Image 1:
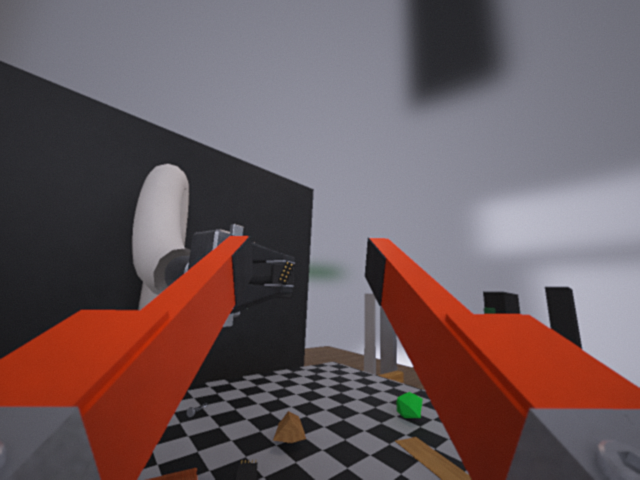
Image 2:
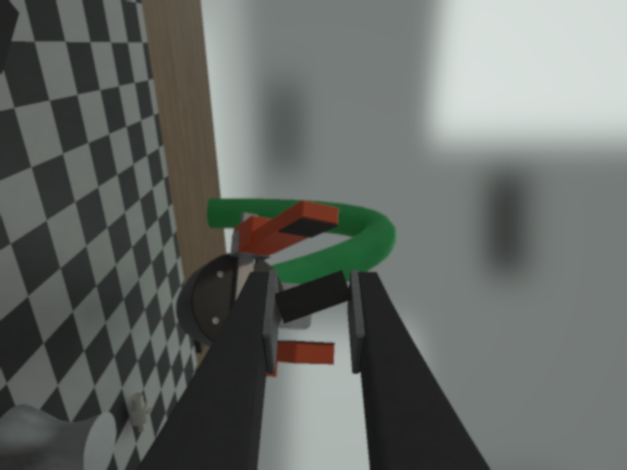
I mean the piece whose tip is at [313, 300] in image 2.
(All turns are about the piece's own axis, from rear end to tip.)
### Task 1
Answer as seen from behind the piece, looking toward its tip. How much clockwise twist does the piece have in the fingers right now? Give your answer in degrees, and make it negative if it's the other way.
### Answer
-19
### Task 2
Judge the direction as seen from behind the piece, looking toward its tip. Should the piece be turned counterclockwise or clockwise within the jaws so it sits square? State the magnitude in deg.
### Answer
clockwise, 19°
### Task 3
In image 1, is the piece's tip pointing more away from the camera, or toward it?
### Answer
toward
